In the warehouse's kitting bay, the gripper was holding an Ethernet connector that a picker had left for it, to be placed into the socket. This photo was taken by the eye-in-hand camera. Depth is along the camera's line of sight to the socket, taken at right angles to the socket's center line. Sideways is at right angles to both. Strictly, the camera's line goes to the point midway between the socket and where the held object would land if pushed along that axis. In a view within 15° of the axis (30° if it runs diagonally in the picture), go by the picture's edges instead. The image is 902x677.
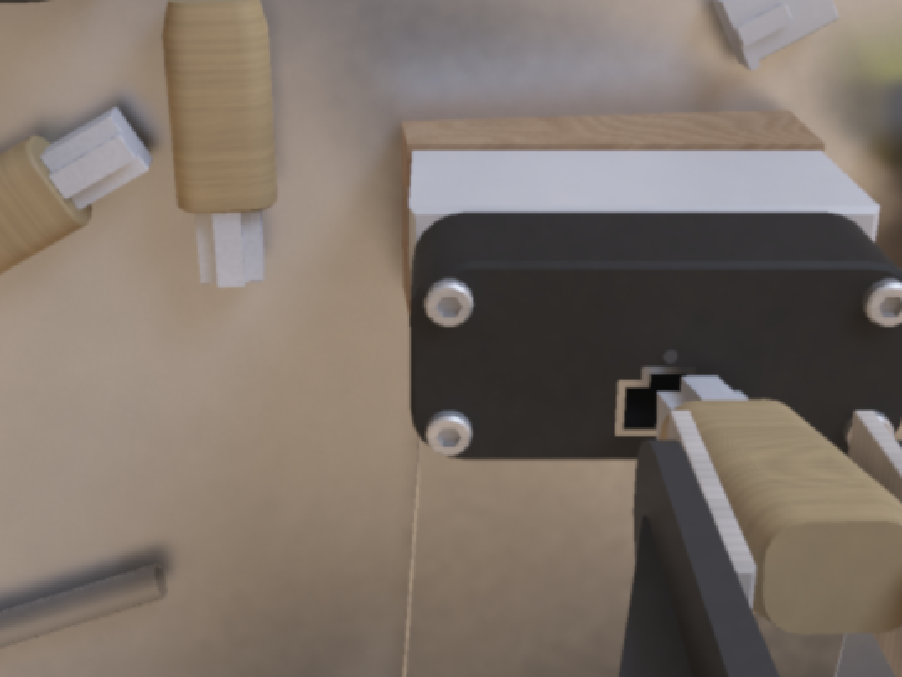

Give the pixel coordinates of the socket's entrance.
x=665, y=408
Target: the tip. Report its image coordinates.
x=697, y=414
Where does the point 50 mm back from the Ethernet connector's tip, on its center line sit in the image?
x=832, y=566
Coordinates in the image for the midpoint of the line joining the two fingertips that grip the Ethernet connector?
x=762, y=486
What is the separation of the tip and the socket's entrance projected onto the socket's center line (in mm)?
3.1 mm
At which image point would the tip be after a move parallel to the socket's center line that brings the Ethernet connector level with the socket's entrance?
x=693, y=403
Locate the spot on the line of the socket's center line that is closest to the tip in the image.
x=669, y=419
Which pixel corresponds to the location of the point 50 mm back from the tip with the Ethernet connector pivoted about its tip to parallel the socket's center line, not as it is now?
x=805, y=674
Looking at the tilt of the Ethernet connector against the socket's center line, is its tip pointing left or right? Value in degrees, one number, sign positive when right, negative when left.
-7
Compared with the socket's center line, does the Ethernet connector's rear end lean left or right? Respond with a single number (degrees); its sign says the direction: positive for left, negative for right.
-7
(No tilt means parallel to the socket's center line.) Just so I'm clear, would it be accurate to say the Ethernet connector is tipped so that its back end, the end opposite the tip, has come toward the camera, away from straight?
Yes
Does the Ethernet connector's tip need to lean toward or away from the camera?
It needs to lean toward the camera.
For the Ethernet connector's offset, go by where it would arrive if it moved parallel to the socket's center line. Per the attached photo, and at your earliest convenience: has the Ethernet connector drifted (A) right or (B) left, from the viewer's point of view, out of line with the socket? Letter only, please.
A
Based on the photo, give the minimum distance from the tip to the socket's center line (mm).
3.9 mm
